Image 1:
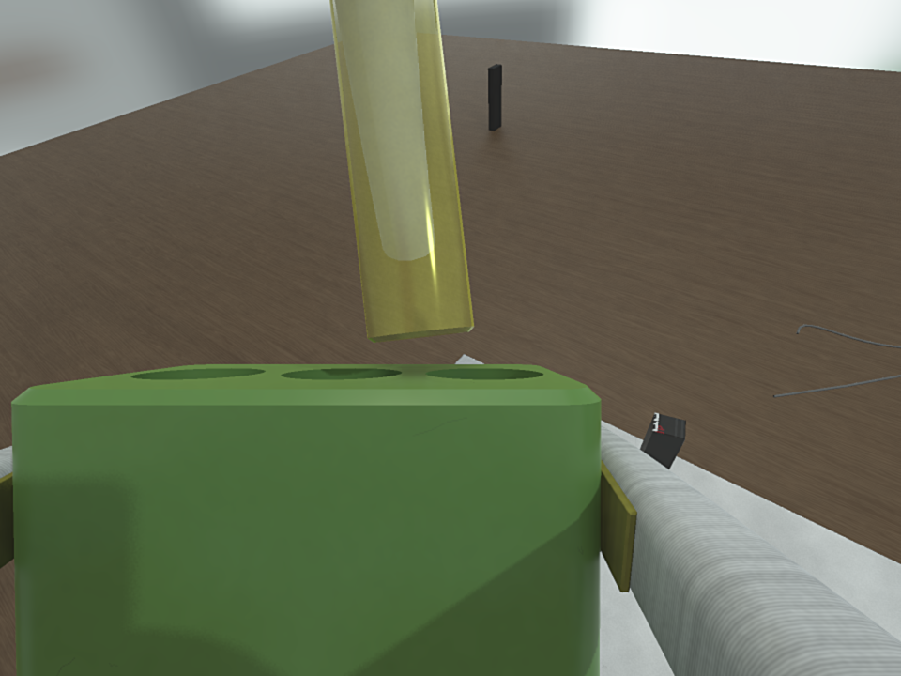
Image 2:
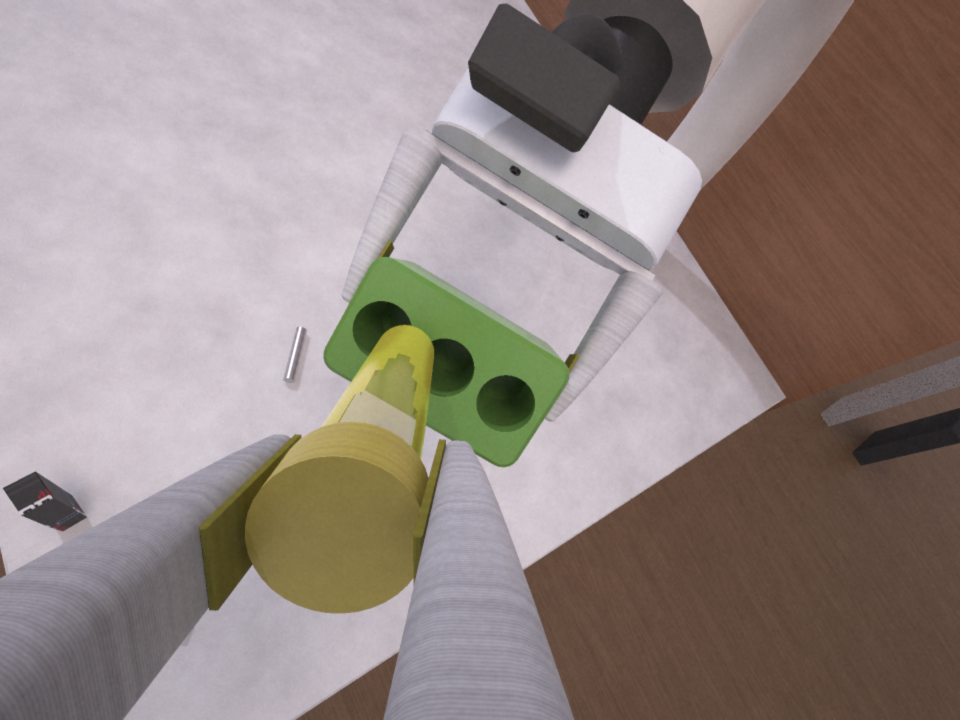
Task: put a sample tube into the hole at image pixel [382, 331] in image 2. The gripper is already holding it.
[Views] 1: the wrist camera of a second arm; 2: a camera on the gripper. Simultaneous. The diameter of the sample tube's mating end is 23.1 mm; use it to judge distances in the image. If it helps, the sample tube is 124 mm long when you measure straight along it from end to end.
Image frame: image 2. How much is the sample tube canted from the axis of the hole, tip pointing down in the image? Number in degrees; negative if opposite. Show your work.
Tip at [405, 352]
50 mm back along its center line: [391, 391]
If it were straight, that would be at [376, 378]
The difference has a component of 12.2 px down in the image
At about 3.23 px/mm, that's 12.2 / 3.23 = 3.8 mm
Its back end leans asin(3.8 / 50) = 4° that way, so its tip points up in the image
Answer: -4

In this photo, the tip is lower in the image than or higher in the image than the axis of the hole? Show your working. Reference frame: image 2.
Tip at [405, 352], hole at [382, 331]
Gap along the axis ≈ 7.7 mm
Pushed straight in, it lands at [408, 349]
Its miss has a component of 18.7 px down in the image
Scale that way ≈ 2.37 px/mm
Offset = 18.7 / 2.37 = 7.9 mm
Answer: lower

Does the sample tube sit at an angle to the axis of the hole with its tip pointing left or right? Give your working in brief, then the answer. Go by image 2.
Tip at [405, 352]
50 mm back along its center line: [391, 391]
If it were straight, that would be at [376, 378]
The difference has a component of 14.1 px right
At about 3.29 px/mm, that's 14.1 / 3.29 = 4.3 mm
Its back end leans asin(4.3 / 50) = 5° that way, so its tip points left
Answer: left
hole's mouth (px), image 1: [483, 373]
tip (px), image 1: [421, 337]
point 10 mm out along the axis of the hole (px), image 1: [484, 326]
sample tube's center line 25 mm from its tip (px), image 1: [408, 222]
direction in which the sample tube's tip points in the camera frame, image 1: [0.11, 0.99, 0.00]
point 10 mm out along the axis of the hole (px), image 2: [376, 334]
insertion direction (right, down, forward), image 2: [0.02, -0.17, 0.98]
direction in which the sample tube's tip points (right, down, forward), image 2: [-0.06, -0.25, 0.97]
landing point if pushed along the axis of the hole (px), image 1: [421, 372]
